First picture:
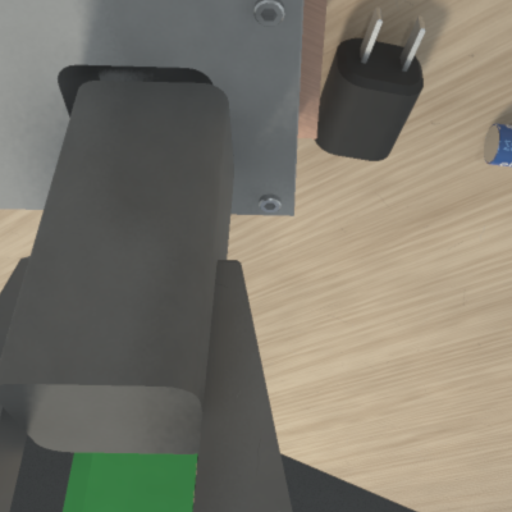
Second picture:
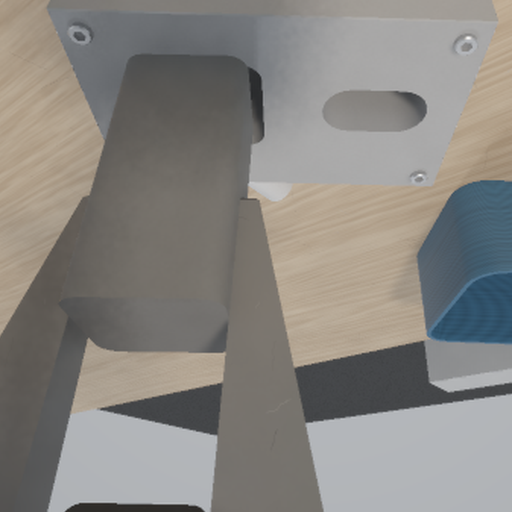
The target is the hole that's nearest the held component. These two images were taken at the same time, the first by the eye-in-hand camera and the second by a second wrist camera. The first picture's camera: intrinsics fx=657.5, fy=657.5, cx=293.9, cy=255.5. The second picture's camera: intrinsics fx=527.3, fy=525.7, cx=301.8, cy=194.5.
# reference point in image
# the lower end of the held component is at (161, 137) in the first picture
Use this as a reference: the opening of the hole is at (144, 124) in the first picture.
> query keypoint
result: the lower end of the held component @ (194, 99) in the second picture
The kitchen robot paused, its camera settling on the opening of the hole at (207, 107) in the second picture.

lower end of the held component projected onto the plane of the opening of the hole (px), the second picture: (194, 98)

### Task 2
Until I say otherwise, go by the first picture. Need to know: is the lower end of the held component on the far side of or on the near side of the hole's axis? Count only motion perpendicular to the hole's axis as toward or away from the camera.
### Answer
far side

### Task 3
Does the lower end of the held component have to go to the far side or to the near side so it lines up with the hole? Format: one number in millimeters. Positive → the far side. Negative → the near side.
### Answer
-2
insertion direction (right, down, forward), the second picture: [0.01, -0.83, 0.56]
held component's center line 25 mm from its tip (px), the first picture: (143, 240)

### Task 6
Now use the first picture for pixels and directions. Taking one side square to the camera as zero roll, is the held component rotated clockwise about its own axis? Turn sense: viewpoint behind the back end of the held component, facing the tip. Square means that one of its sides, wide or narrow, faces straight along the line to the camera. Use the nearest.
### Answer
no
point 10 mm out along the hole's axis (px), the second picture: (202, 138)
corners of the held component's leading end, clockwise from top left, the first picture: (71, 79), (227, 83), (235, 184), (105, 182)
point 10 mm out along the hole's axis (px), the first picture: (137, 163)

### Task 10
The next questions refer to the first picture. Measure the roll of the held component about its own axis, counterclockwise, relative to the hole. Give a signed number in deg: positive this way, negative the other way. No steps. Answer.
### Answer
0
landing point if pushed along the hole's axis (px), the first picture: (161, 136)
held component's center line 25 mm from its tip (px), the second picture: (180, 181)

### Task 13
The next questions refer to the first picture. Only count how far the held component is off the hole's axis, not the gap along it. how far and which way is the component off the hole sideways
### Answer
3 mm right

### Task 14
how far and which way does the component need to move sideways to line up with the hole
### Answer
3 mm left

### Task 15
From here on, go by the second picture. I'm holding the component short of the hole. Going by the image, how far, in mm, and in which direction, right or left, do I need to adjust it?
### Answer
3 mm, right

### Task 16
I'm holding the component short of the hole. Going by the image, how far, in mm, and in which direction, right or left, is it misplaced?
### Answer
3 mm, left

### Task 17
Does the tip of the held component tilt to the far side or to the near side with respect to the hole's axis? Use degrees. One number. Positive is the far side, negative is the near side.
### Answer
0

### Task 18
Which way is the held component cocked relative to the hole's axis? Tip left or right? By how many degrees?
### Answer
0 degrees
